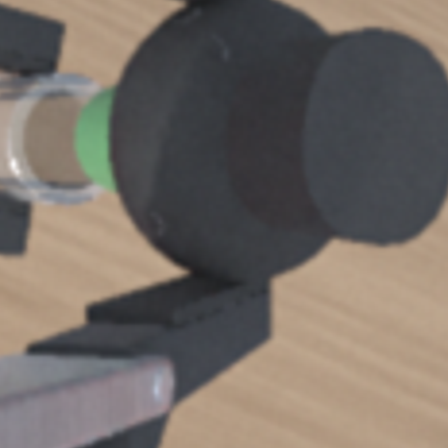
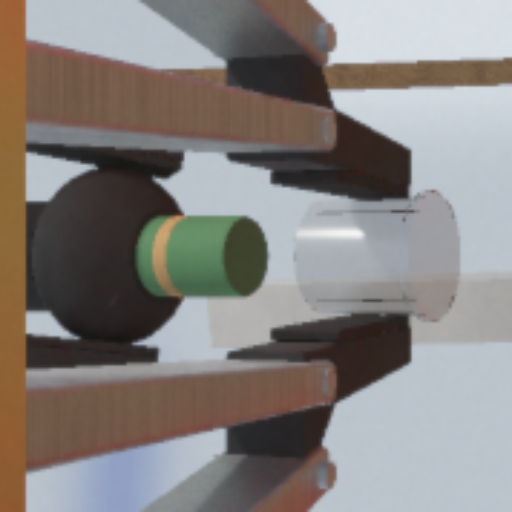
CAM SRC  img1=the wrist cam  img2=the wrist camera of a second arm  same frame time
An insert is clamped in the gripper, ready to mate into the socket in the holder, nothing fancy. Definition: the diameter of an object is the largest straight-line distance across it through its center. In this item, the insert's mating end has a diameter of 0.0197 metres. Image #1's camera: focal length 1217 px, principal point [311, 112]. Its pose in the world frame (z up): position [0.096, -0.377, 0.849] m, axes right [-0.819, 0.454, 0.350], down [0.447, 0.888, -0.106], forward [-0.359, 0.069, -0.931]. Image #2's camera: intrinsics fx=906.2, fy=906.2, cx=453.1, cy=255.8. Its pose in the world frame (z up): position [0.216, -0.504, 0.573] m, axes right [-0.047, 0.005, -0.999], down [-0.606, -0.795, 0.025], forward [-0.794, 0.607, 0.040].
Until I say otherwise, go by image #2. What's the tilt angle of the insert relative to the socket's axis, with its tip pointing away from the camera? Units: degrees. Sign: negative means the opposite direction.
0
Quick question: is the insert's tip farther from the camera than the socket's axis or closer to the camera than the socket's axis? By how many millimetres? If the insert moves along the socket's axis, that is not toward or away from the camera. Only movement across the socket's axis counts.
0 mm
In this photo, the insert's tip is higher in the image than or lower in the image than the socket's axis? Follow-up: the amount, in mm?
0 mm
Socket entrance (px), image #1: [70, 139]
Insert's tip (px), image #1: [121, 138]
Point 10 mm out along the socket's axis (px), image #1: [95, 139]
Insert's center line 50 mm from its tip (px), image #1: [289, 137]
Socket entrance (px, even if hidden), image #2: [322, 256]
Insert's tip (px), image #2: [246, 256]
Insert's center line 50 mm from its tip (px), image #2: [81, 256]
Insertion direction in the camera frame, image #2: [0.93, 0.00, -0.36]
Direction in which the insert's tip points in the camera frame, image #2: [0.93, 0.00, -0.36]
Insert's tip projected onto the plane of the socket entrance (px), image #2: [321, 256]
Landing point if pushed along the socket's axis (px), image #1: [69, 138]
